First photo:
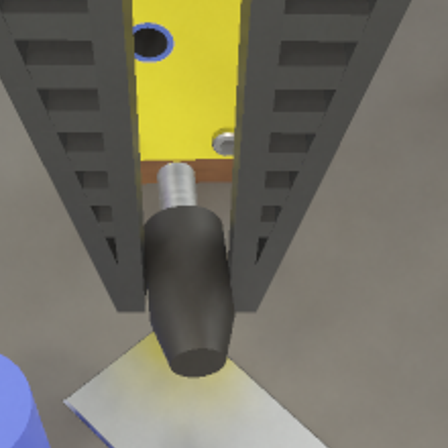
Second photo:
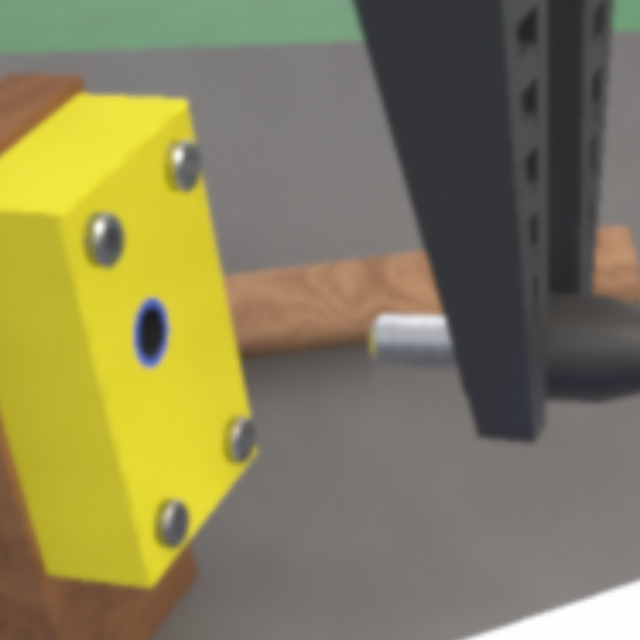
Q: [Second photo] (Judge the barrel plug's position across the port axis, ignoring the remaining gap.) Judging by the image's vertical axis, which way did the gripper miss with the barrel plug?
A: Up

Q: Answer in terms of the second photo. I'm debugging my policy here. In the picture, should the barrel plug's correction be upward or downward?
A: Downward

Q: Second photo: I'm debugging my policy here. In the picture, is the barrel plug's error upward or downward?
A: Upward

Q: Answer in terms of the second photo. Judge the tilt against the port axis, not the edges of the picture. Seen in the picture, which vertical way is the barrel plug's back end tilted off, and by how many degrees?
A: Up, 2.3°

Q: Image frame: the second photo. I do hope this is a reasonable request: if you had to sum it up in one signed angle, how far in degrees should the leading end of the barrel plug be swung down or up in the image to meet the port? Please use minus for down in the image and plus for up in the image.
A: +2.3°

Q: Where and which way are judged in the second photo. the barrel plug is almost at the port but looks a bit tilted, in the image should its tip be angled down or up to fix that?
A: its tip should be angled up.

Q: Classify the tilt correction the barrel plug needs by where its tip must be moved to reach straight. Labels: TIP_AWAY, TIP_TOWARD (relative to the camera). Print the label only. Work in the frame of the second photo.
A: TIP_AWAY

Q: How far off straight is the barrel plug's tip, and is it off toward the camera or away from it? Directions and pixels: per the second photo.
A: 5.0°, toward the camera

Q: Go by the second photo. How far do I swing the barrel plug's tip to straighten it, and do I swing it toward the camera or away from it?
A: 5.0°, away from the camera

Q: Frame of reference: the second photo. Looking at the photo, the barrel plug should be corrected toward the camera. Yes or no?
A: Yes
